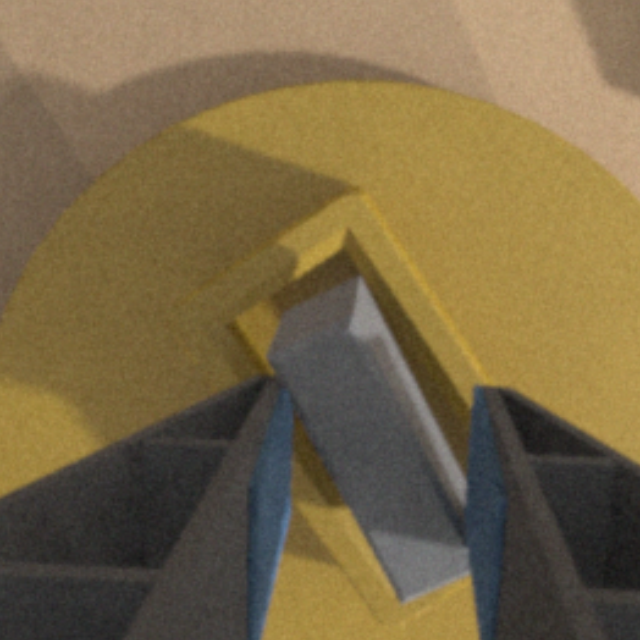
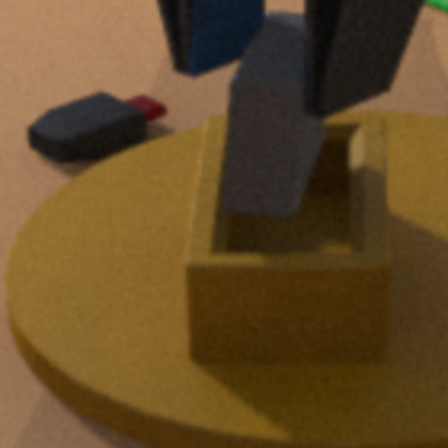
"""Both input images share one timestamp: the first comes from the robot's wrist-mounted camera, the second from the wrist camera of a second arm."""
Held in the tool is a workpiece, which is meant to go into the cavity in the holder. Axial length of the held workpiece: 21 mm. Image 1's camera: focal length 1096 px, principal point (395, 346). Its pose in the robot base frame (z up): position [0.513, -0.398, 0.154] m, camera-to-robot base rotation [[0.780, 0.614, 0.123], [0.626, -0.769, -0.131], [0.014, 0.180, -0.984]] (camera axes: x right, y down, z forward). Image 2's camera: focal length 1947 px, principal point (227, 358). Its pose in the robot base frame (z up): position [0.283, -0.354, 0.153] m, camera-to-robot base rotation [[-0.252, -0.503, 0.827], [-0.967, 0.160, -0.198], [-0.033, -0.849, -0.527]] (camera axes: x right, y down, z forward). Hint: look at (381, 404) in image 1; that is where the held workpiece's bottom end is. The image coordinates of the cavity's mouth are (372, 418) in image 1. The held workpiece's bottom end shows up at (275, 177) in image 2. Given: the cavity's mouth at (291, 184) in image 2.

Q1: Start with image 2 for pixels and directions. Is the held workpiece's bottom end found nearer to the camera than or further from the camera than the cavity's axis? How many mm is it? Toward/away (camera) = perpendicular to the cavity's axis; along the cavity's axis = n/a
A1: 1 mm nearer

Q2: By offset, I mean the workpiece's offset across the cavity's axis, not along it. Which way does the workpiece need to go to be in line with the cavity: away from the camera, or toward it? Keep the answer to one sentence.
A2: It needs to go away from the camera.

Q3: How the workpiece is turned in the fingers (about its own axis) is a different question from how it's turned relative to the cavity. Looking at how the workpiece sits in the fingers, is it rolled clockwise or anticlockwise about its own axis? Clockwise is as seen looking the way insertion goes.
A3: anticlockwise

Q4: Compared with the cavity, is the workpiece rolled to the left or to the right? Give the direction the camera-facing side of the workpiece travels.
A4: left

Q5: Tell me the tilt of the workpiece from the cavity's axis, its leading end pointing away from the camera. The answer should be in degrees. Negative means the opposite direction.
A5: -4
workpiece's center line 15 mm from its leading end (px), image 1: (379, 448)
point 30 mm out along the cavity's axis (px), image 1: (369, 494)
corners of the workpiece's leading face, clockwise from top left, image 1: (295, 313), (356, 283), (463, 490), (404, 517)
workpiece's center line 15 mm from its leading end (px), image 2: (280, 81)
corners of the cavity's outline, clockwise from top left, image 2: (238, 128), (350, 128), (350, 246), (224, 246)
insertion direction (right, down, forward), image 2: [0.03, 0.85, 0.53]
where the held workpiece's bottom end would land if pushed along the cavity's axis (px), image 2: (276, 187)
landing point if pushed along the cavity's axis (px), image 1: (381, 401)
